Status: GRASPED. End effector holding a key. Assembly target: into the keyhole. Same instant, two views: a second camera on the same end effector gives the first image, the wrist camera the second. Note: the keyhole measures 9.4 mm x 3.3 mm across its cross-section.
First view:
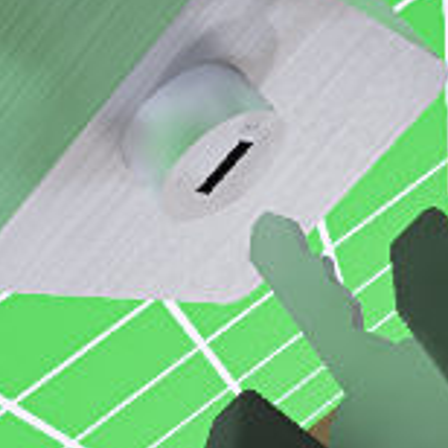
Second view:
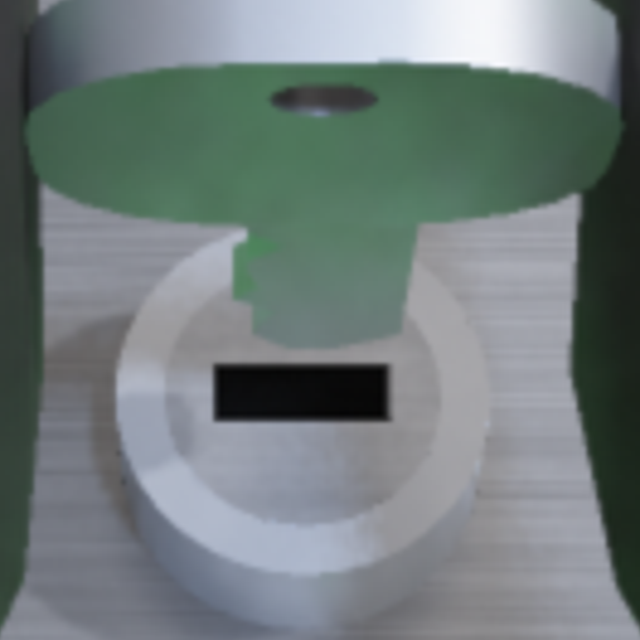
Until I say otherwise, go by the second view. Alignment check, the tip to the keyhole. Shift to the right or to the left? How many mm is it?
left, 0.3 mm
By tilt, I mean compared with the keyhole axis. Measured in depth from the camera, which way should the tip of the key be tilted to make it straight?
Toward the camera
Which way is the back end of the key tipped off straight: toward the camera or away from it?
The back end is tipped toward the camera.
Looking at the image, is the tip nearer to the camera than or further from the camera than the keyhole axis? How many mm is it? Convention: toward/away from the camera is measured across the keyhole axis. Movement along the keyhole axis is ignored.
0.0 mm
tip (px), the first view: (264, 220)
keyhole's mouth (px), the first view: (224, 167)
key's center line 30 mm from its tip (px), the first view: (394, 395)
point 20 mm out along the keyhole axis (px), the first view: (315, 278)
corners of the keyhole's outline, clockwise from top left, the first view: (240, 139), (253, 143), (208, 194), (194, 191)
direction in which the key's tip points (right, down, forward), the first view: [-0.52, -0.70, 0.49]
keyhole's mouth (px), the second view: (302, 392)
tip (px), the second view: (311, 322)
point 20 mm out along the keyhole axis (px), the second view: (310, 234)
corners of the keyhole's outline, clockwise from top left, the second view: (214, 363), (389, 364), (391, 422), (214, 421)
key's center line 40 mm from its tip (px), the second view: (321, 88)
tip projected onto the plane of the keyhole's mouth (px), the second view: (307, 392)
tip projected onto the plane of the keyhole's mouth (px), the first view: (222, 169)
